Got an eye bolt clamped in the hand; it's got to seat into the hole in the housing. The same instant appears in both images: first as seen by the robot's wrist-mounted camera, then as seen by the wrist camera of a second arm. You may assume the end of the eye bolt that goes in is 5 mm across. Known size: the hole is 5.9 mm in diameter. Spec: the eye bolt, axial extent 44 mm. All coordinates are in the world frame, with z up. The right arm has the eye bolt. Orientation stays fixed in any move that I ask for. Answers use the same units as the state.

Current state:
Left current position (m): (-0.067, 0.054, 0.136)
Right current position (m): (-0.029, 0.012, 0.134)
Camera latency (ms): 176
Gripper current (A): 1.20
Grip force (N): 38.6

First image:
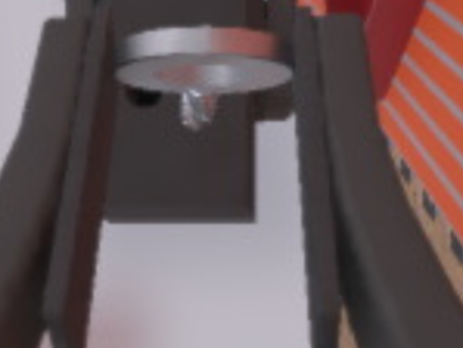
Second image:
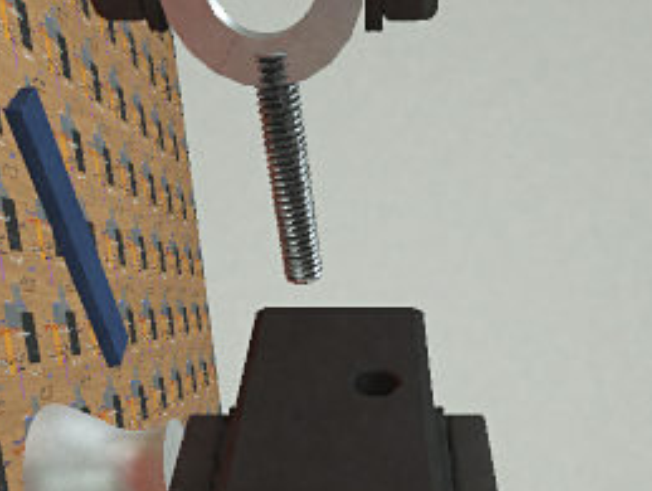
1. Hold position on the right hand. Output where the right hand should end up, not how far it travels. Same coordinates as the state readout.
(-0.029, 0.012, 0.134)
